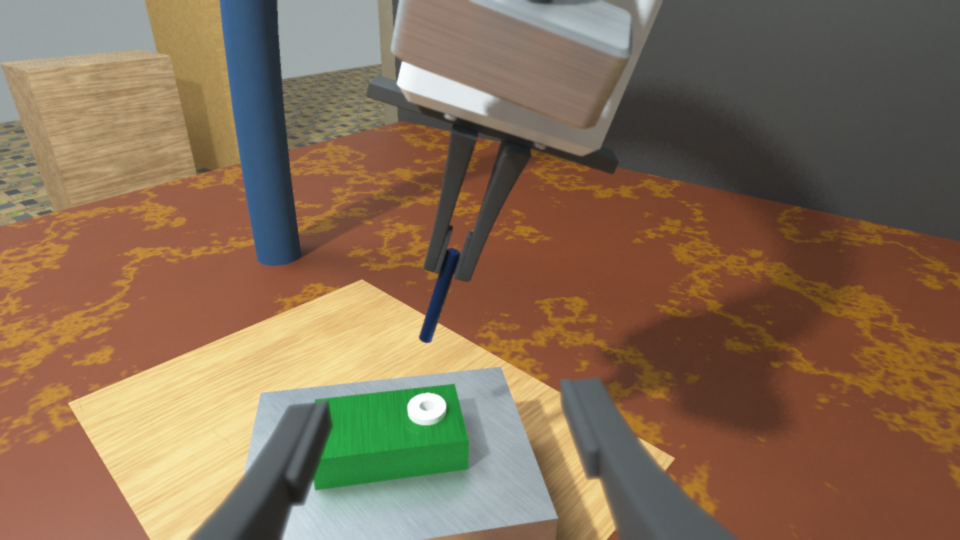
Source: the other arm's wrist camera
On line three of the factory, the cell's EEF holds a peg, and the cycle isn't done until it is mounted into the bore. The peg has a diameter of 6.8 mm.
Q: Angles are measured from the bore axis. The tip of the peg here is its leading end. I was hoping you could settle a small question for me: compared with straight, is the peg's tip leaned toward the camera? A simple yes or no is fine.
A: No
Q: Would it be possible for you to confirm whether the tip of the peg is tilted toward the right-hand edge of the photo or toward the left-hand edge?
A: It is tilted toward the left-hand edge.
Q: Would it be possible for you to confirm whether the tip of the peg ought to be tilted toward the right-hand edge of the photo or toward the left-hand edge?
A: It ought to be tilted toward the right-hand edge.
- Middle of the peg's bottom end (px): (425, 339)
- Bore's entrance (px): (427, 405)
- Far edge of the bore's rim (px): (426, 400)
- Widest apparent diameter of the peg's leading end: 11 px
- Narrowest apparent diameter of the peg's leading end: 6 px
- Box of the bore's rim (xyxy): [418, 400, 435, 411]
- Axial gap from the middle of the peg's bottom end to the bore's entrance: 42 mm
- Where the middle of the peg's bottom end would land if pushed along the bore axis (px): (427, 405)
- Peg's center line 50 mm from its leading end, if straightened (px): (422, 247)
